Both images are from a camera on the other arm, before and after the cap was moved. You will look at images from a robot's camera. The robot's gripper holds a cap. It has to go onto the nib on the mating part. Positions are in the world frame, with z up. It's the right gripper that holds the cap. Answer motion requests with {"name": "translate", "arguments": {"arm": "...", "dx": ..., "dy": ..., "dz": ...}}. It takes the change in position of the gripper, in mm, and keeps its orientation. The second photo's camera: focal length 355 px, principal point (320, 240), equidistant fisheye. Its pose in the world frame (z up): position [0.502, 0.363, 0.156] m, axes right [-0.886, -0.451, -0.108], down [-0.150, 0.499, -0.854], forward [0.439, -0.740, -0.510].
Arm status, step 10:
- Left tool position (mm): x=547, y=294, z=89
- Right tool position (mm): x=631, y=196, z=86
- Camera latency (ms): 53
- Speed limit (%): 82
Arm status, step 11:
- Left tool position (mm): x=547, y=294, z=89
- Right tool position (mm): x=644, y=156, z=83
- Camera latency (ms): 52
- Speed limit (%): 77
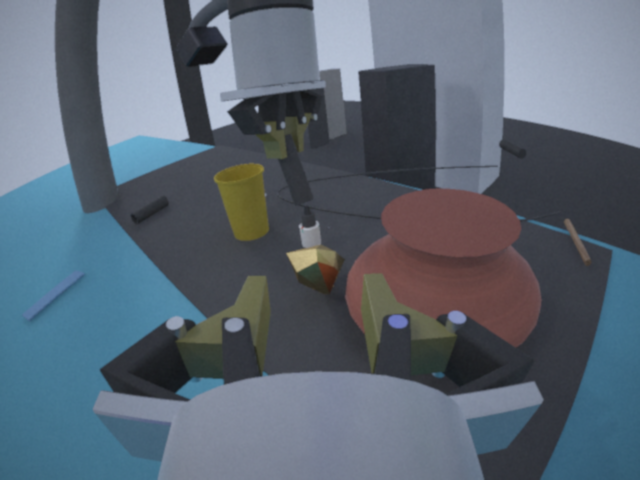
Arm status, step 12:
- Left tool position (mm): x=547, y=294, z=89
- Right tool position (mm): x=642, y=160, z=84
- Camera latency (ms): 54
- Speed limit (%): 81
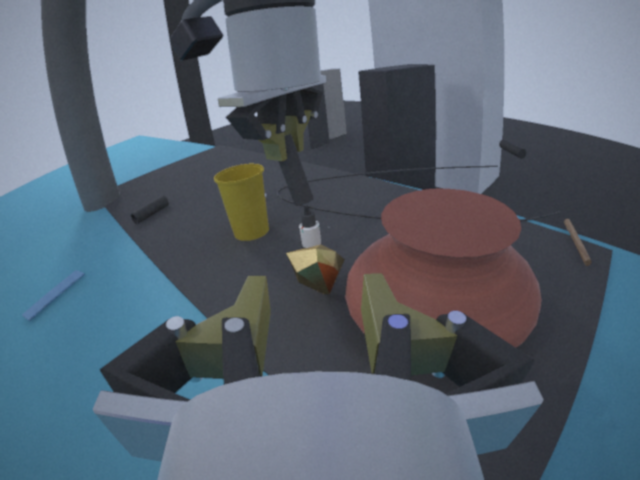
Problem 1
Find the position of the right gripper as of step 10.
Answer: x=631, y=196, z=86

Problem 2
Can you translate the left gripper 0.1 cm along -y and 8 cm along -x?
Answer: {"name": "translate", "arguments": {"arm": "left", "dx": -80, "dy": -1, "dz": 0}}
